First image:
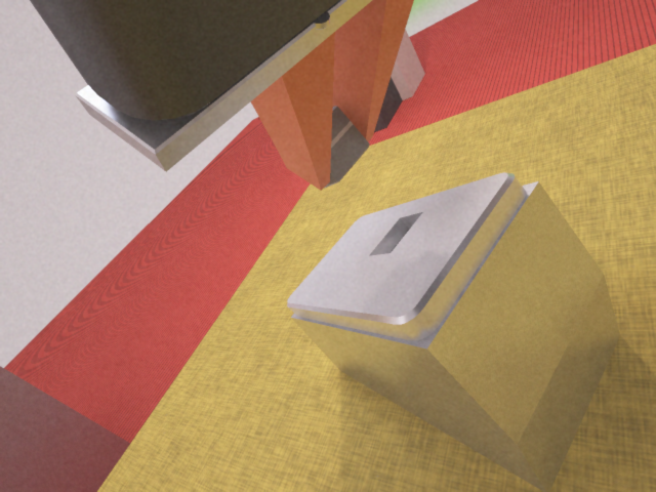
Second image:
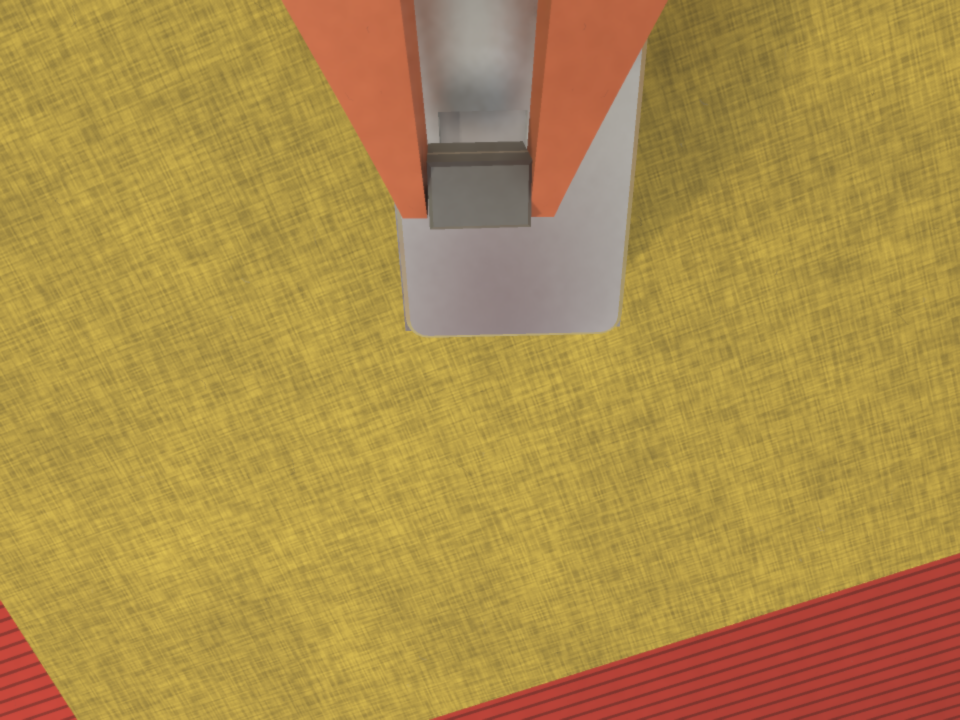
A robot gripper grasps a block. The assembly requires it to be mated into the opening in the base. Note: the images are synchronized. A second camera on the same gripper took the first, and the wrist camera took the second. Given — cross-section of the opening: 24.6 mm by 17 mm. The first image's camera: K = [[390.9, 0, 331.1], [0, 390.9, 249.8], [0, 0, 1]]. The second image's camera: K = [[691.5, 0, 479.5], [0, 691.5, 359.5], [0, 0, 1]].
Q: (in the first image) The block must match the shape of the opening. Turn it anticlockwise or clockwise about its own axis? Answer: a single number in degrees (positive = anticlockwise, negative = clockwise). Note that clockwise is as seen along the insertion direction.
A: 1
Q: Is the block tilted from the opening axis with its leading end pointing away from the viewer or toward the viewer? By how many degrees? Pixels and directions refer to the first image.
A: Away, 3°
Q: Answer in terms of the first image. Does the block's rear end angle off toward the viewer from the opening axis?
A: Yes
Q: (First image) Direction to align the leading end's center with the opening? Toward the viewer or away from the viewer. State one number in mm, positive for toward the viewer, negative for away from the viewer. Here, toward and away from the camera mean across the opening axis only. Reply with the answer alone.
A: -0.2
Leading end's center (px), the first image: (346, 168)
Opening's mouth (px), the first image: (395, 234)
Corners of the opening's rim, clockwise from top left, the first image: (399, 217), (423, 211), (390, 253), (368, 255)
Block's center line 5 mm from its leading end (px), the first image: (338, 158)
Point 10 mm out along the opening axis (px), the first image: (380, 217)
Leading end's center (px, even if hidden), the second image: (475, 172)
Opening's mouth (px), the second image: (483, 142)
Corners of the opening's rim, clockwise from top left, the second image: (438, 112), (527, 109), (526, 171), (441, 173)
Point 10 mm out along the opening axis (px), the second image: (483, 151)
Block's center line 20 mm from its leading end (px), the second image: (480, 195)
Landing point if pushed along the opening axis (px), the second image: (475, 137)
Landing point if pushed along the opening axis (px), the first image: (400, 230)
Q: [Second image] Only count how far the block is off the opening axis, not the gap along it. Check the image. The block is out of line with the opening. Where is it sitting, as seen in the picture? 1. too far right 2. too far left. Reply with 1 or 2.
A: 2
